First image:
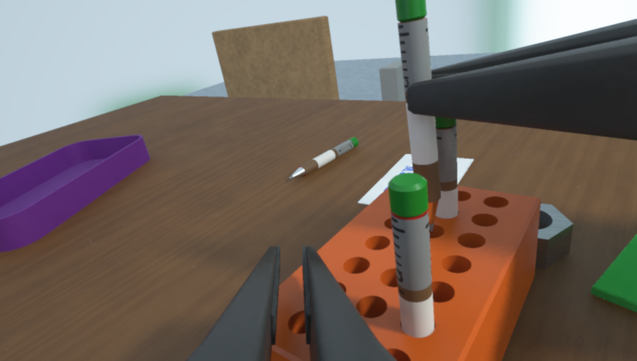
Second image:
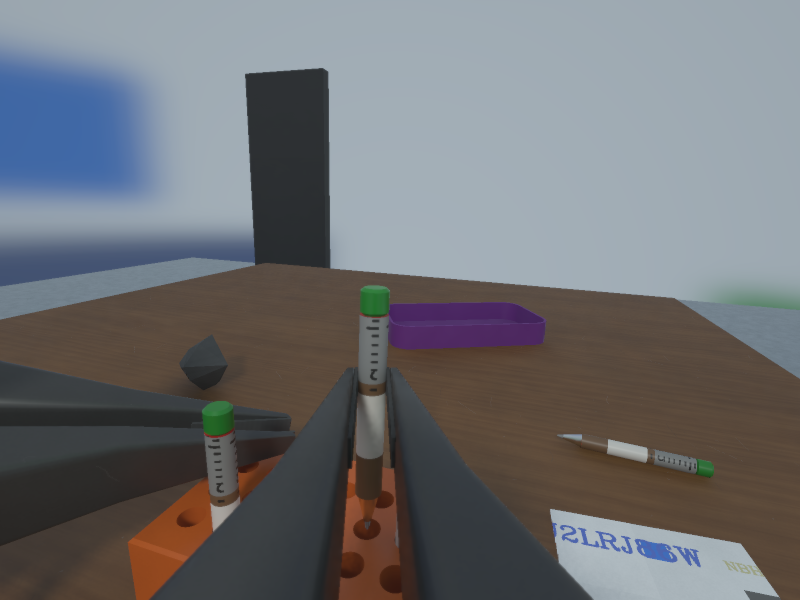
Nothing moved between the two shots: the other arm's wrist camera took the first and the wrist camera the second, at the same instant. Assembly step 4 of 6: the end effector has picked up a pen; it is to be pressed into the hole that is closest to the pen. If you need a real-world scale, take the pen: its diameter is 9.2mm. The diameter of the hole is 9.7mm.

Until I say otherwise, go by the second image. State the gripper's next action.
Swing the pen's rear end 2° toward the camera, pivoting on its lower end. Then guide it straight in.

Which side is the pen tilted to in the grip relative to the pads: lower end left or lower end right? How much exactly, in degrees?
1° left
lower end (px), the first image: (431, 230)
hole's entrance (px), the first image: (431, 231)
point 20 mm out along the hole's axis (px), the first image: (429, 185)
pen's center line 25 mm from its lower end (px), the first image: (426, 172)
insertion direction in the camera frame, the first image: [0.16, 0.90, 0.42]
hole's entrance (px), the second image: (367, 528)
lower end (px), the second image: (367, 528)
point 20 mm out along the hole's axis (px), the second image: (367, 479)
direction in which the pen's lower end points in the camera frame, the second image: [-0.05, 0.98, 0.20]
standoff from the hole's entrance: 0.2 mm
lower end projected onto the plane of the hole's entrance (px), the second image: (367, 528)
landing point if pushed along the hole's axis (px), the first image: (431, 231)
